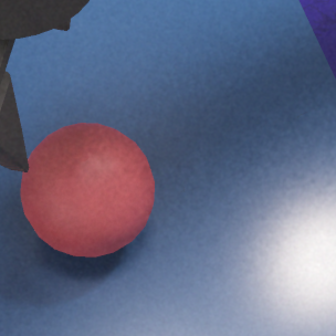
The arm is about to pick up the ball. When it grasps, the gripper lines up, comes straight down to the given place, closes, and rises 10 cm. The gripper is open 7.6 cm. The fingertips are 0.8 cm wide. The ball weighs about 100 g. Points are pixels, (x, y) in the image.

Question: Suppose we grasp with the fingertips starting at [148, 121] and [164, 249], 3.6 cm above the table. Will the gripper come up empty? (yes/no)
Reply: yes
